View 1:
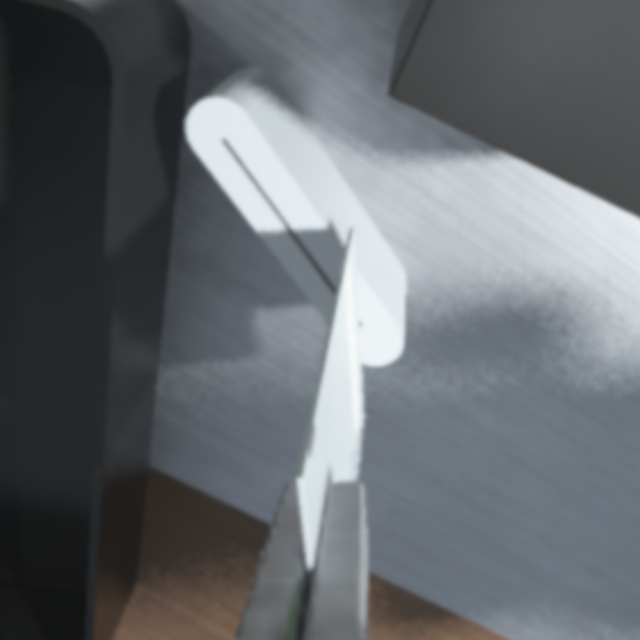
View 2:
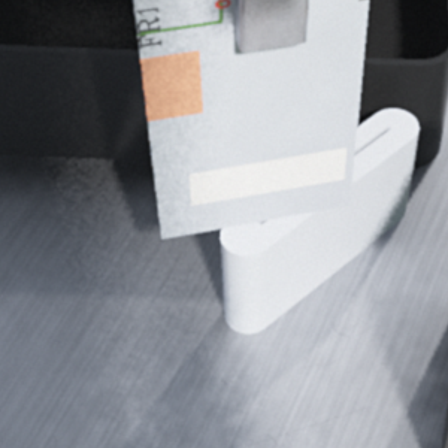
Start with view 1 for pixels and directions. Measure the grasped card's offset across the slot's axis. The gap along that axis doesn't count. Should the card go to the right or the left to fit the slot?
It should go to the left.
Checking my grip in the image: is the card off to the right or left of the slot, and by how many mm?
Right, 19.2 mm
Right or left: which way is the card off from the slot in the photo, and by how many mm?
Right, 19.2 mm
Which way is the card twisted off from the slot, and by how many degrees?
Clockwise, 31°
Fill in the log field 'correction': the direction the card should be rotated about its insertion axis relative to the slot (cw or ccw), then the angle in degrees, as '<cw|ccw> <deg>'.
ccw 31
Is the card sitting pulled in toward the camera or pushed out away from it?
Pushed out away from the camera, 19.3 mm.
